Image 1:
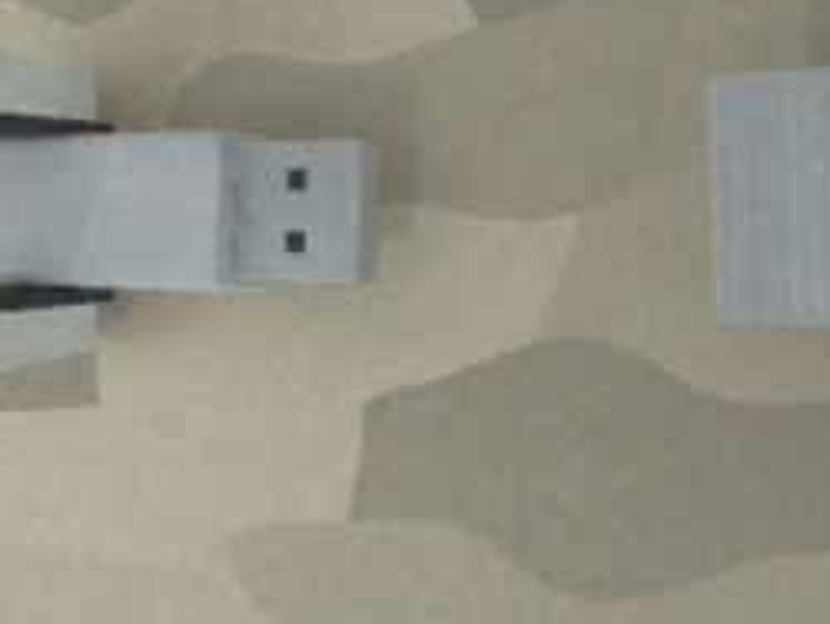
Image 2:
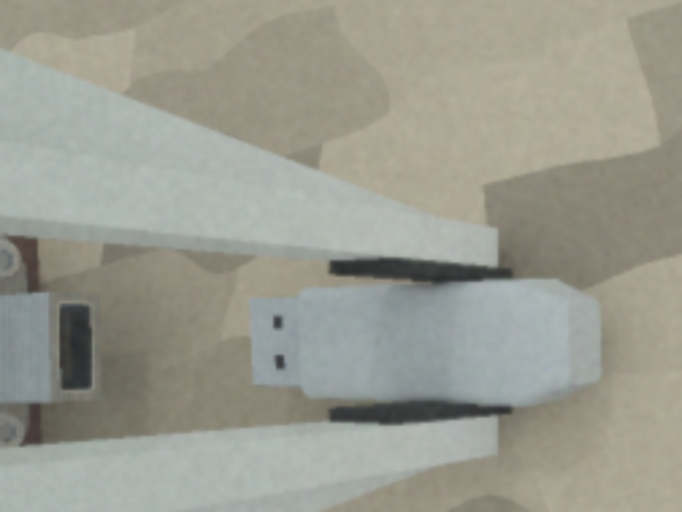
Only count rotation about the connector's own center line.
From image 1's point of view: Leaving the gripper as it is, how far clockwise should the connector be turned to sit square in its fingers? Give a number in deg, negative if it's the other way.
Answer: -3
